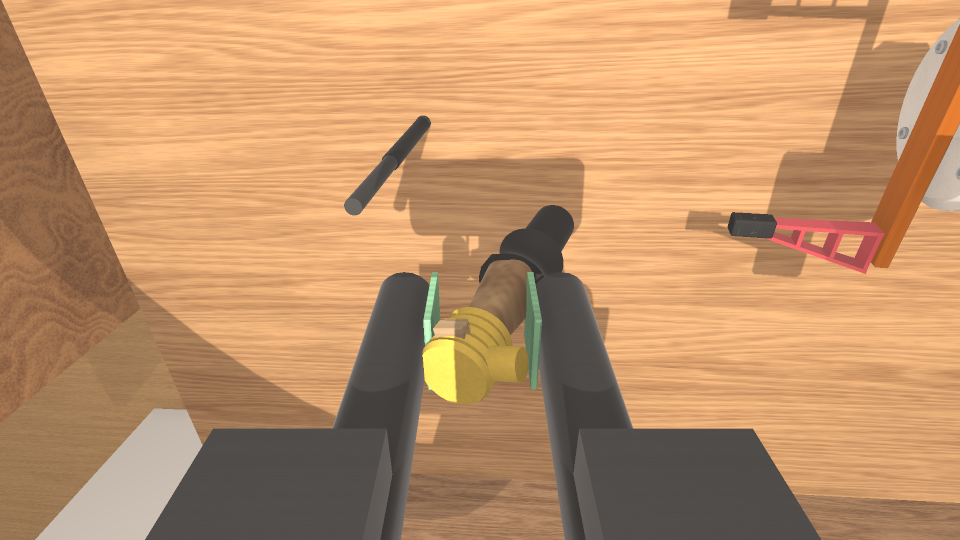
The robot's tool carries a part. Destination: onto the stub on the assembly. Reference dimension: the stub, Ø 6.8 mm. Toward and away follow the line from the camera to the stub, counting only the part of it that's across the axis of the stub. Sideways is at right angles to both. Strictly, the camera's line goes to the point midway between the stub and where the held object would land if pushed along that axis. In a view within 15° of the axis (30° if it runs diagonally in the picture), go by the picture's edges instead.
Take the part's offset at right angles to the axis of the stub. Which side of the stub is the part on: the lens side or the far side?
the lens side
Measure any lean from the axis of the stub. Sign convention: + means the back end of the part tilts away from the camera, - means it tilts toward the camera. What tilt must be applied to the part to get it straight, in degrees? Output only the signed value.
-9
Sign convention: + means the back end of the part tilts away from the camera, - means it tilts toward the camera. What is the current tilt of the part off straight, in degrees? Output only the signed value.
+9
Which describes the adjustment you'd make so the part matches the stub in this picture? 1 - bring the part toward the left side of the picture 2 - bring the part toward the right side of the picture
1
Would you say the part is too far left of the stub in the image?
No
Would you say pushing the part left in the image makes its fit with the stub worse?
No
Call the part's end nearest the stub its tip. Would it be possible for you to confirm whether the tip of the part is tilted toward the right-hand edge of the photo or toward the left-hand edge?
It is tilted toward the right-hand edge.
